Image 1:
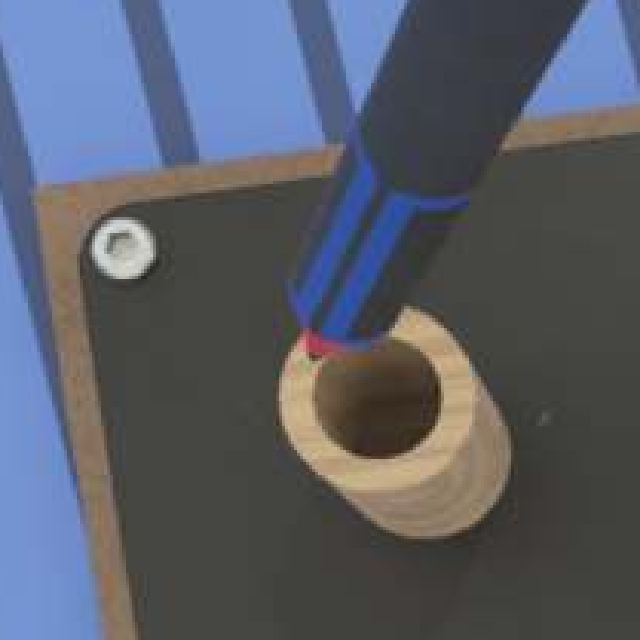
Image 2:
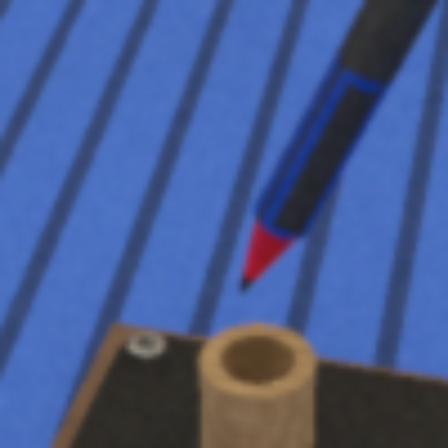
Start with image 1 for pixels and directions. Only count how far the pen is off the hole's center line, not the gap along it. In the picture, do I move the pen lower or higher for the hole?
Move it lower in the picture.
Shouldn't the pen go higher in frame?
No
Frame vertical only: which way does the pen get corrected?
Toward the bottom
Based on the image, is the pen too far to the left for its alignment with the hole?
Yes
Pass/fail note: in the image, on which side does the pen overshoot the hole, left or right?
Left
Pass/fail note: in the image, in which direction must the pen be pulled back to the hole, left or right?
Right
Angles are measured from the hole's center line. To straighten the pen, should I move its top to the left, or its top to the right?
Top to the left
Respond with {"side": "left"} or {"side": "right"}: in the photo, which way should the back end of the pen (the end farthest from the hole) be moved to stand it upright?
{"side": "left"}
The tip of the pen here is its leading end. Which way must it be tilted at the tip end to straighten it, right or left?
right
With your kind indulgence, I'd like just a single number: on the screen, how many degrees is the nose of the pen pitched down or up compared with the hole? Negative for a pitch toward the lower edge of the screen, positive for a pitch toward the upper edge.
-5.1°
